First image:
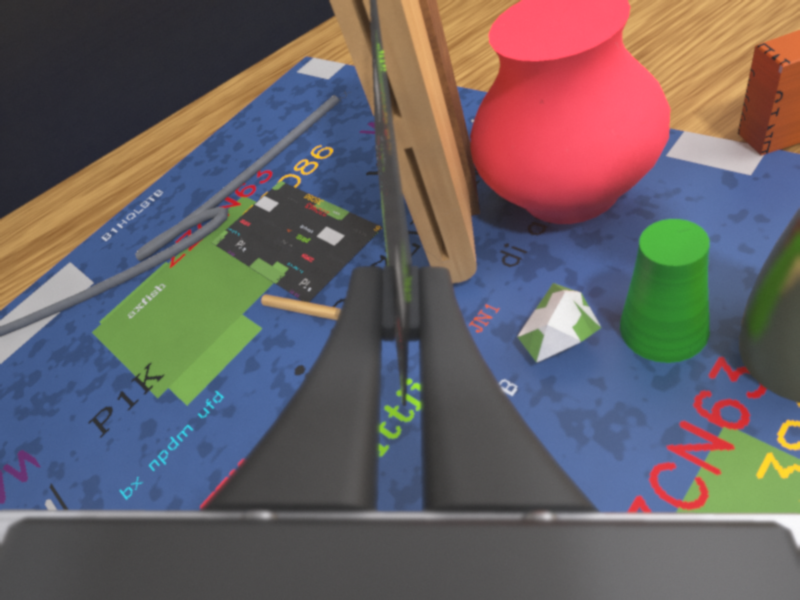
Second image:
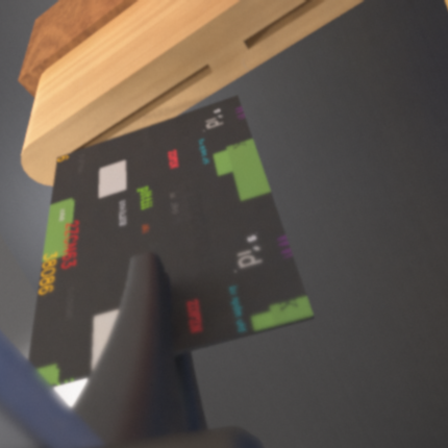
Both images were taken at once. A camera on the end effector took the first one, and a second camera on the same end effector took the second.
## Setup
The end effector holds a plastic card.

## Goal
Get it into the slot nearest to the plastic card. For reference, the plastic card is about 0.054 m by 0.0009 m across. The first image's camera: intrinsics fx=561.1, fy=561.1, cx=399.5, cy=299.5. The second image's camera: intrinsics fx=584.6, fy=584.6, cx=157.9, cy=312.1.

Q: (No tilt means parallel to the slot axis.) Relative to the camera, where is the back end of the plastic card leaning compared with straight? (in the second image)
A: Toward the camera

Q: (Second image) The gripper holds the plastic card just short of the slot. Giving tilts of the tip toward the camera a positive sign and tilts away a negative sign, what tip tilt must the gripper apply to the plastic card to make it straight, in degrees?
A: +7°

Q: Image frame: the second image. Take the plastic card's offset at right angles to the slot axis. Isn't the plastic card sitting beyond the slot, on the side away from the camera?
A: No

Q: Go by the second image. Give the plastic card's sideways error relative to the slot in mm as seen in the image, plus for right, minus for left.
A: +5 mm

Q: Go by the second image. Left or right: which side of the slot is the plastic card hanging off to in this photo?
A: right

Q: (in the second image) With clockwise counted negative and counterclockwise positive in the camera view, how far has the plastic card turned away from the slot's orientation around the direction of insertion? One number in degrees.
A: -17°

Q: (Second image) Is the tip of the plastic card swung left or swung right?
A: It's swung left.

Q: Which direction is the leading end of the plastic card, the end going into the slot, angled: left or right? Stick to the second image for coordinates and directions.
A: left
